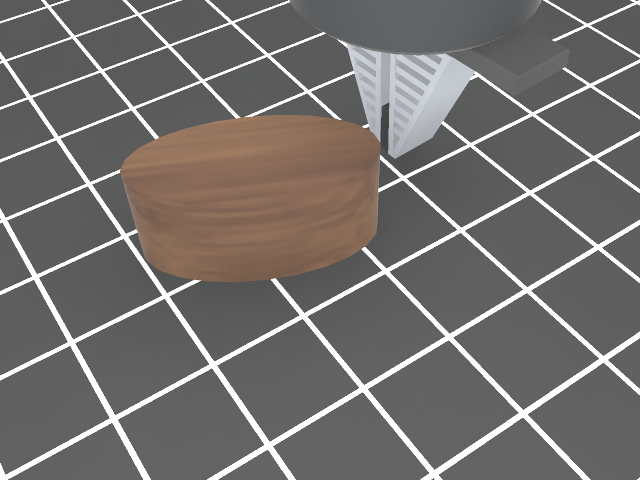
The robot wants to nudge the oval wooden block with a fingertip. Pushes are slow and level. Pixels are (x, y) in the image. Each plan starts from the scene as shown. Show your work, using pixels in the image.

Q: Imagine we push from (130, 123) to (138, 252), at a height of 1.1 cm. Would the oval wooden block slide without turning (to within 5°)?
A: Center of mass: (256, 198)
Looking along the push, its line passes 3.7 cm right of the center of mass.
Pushing on the right turns it counterclockwise.
Answer: No.

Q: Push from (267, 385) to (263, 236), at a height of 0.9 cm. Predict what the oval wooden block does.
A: Center of mass: (256, 198)
Looking along the push, its line passes 0.1 cm right of the center of mass.
That leaves almost no lever to turn it.
Answer: It slides along with almost no turn.
